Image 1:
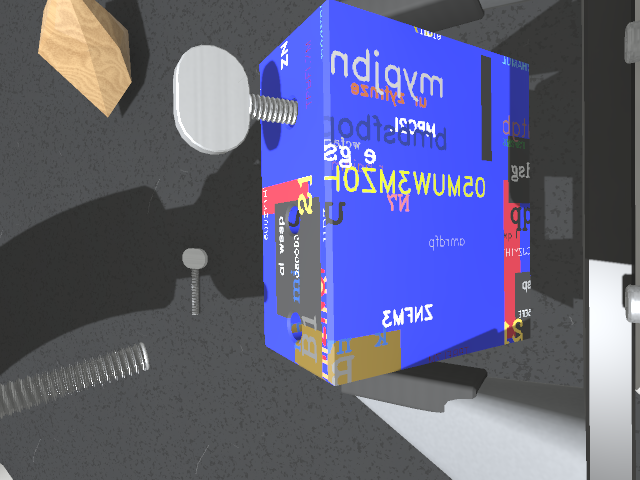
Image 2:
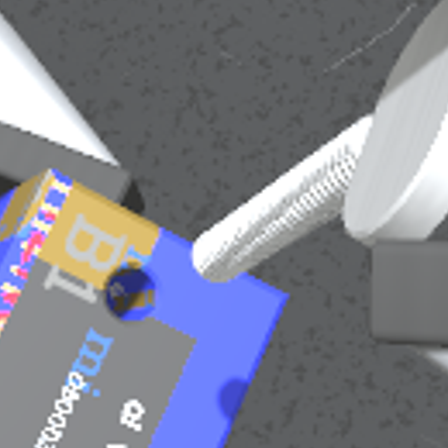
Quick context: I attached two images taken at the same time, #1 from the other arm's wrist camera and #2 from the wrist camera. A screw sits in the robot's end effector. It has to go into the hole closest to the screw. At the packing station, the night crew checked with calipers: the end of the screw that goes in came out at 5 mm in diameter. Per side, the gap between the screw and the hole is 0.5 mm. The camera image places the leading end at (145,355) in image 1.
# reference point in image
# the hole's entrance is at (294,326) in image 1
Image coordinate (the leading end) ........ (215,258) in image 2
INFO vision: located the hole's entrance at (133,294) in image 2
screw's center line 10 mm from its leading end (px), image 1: (78,376)
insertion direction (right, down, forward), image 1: [0.86, -0.02, 0.51]
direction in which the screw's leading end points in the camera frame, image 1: [0.82, -0.17, 0.55]
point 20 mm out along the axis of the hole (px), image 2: (195,281)
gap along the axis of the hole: 29.5 mm
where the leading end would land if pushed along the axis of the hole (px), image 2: (120,280)
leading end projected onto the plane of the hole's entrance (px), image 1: (298,331)
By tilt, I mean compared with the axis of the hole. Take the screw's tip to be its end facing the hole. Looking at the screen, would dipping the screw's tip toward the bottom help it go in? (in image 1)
Yes
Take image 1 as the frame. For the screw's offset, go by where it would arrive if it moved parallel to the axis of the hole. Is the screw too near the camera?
Yes
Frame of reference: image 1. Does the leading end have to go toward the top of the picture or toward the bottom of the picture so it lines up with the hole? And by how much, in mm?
1.1 mm up
